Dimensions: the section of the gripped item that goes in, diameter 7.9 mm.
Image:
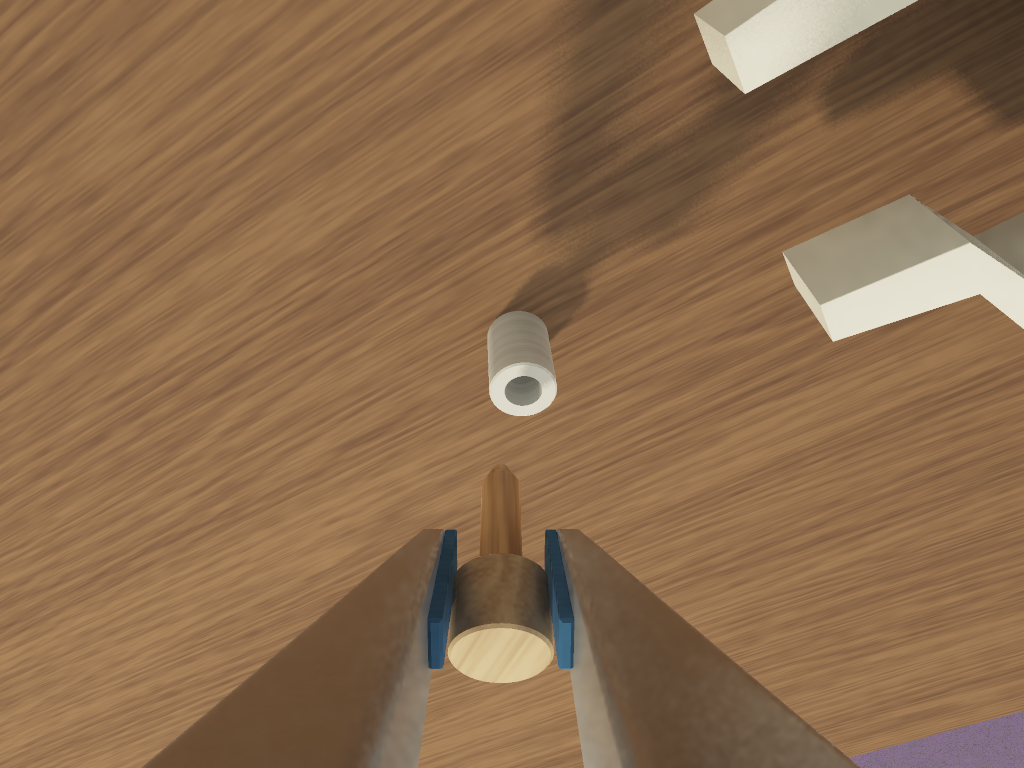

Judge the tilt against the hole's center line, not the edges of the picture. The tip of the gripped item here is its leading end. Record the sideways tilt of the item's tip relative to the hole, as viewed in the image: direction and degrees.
Right, 2.1°
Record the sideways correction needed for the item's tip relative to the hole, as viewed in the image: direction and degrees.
Left, 2.1°
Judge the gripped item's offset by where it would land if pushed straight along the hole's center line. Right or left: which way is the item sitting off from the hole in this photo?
left
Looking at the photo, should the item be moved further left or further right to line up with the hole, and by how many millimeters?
Further right, 6 mm
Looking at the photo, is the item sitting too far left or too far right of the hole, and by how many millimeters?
Too far left, 6 mm
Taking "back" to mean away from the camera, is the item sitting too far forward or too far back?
too far back
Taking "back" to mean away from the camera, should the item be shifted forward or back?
forward
